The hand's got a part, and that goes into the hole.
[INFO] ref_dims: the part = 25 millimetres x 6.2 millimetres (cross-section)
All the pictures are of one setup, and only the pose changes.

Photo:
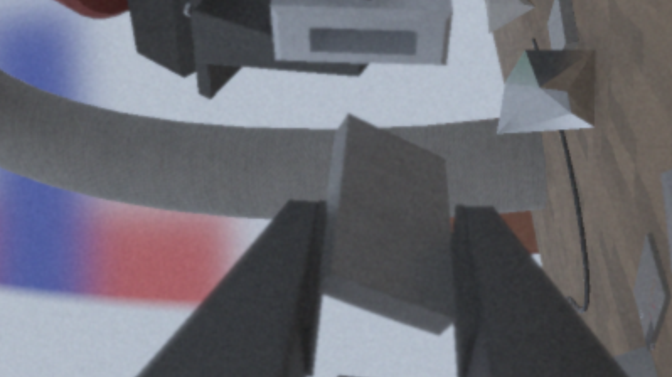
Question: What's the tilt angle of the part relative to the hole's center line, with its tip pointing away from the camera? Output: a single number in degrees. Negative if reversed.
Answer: 11

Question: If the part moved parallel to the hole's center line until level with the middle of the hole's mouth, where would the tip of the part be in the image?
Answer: (391, 66)

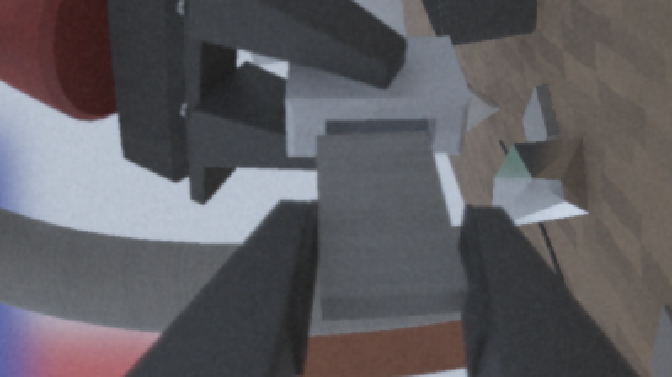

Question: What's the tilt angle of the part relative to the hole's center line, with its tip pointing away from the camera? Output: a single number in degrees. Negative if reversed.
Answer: 0

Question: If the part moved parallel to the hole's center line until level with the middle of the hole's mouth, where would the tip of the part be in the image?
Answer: (368, 116)

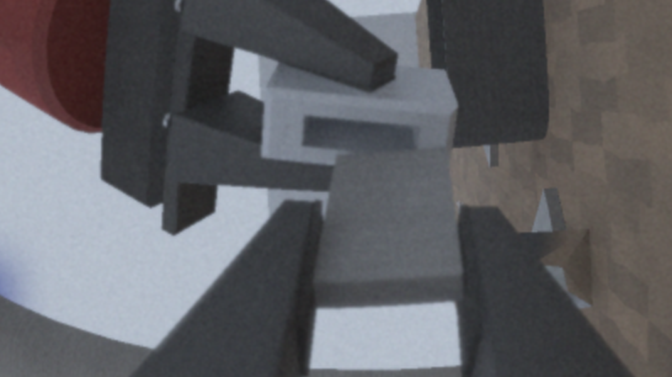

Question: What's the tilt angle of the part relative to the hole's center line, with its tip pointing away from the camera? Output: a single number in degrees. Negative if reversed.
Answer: -5

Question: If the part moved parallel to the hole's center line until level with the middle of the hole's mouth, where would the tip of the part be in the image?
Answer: (392, 158)

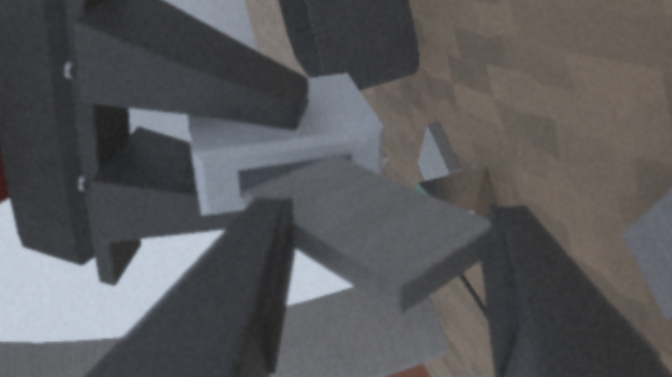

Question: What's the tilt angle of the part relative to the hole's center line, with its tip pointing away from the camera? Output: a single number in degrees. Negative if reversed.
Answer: 1

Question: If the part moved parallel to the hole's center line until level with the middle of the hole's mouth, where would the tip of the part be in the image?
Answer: (286, 170)

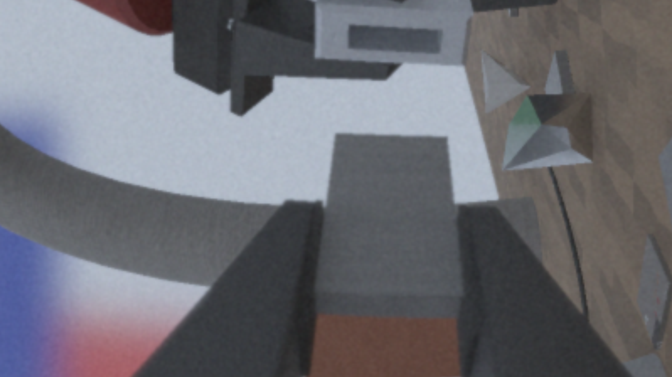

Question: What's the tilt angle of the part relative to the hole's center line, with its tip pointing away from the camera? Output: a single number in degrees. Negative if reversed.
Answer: 0

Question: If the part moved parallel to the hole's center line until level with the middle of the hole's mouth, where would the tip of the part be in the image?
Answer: (391, 45)

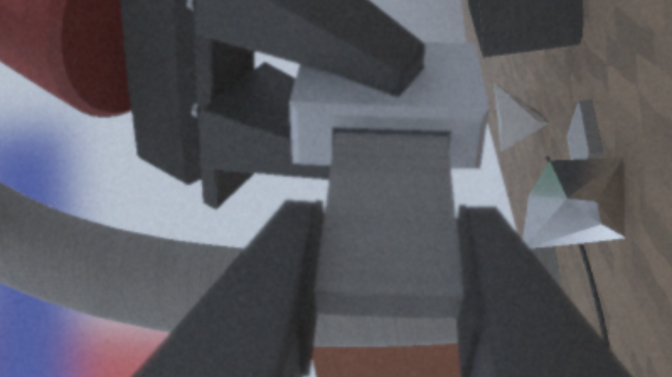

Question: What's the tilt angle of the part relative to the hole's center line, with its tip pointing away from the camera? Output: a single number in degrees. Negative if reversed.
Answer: 0

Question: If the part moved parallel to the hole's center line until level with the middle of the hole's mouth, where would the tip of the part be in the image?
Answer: (390, 143)
